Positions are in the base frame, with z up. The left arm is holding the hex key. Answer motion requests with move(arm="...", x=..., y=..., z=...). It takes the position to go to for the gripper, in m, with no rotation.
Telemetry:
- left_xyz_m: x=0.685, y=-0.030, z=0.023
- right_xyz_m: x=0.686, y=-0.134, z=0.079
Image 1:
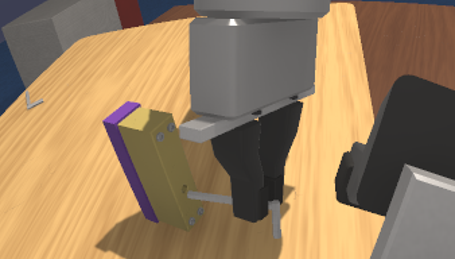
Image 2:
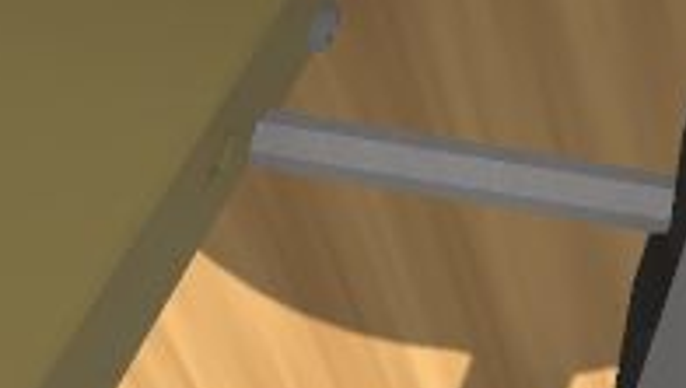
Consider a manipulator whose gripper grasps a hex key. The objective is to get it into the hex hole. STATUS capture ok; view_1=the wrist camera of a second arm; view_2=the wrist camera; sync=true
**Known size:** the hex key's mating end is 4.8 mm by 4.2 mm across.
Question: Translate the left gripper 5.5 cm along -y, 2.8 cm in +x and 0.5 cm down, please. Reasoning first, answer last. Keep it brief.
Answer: Now at x=0.685, y=-0.030, z=0.023
Move by x=0.028, y=-0.055, z=-0.005
x: 0.685 + 0.028 = 0.713
y: -0.030 - 0.055 = -0.085
z: 0.023 - 0.005 = 0.018
Answer: move(arm="left", x=0.713, y=-0.085, z=0.018)
